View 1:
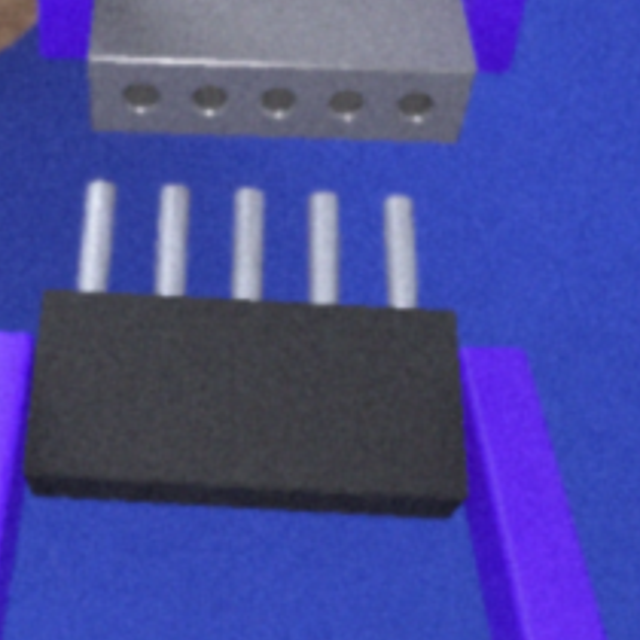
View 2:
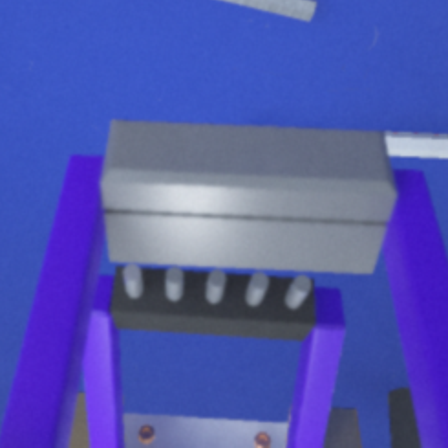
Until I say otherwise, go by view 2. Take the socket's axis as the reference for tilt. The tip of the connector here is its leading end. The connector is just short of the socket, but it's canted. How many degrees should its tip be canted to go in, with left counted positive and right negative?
+2.2°

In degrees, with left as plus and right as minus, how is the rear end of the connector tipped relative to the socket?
+2.2°

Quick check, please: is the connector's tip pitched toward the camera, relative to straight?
Yes

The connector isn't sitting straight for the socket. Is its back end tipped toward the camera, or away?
Away

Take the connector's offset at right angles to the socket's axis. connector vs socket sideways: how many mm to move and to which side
3.6 mm, right
